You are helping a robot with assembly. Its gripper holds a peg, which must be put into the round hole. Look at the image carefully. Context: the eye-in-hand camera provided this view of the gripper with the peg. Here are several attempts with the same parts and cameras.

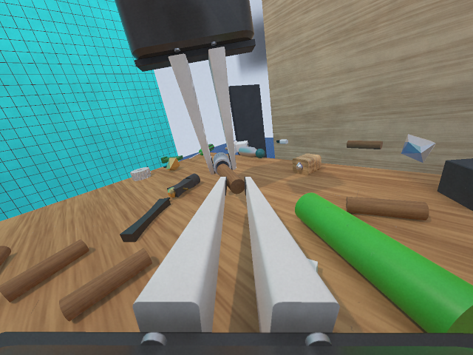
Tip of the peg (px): [222, 169]
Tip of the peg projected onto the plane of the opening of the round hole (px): [222, 169]

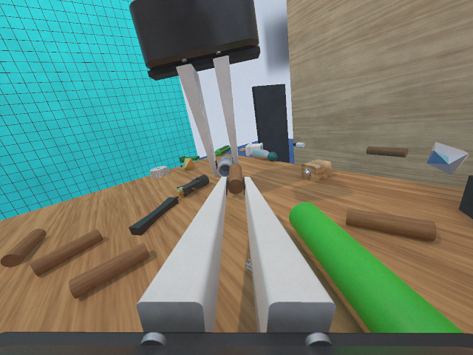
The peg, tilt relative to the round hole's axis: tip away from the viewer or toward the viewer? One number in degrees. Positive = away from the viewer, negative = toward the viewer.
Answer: 0
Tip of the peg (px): [235, 169]
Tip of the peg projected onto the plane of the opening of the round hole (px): [235, 168]

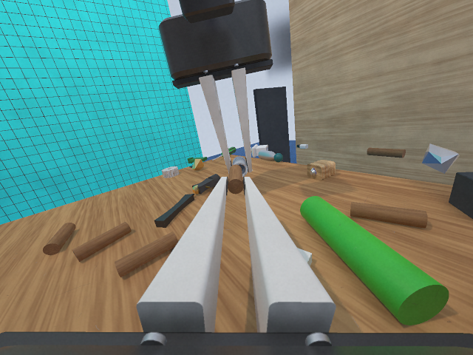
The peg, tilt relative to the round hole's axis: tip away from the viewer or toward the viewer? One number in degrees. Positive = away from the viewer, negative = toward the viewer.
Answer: 2
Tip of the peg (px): [235, 170]
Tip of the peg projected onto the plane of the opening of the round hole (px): [235, 164]

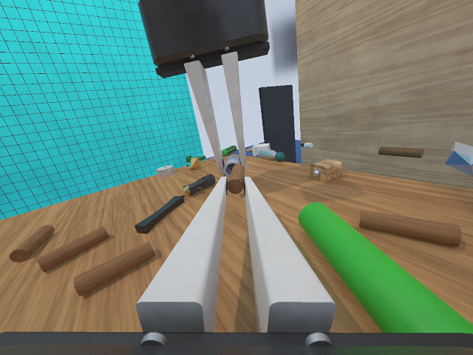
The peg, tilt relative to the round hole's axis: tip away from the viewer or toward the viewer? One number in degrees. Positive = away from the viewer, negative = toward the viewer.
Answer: 0
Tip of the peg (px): [238, 169]
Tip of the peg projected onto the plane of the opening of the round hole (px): [238, 169]

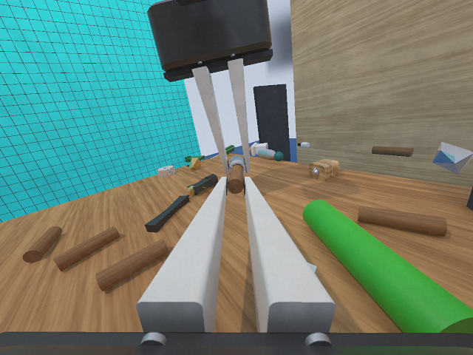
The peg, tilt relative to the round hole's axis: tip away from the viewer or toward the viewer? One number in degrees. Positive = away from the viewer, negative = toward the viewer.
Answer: 3
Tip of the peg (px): [237, 170]
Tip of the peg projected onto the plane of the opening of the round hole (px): [237, 168]

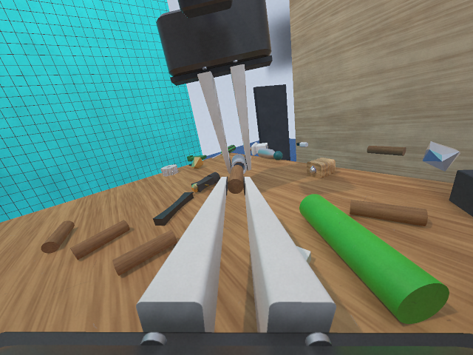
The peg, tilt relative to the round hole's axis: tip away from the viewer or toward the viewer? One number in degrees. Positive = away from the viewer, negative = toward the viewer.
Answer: 3
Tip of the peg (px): [237, 170]
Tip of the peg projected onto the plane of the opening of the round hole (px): [237, 164]
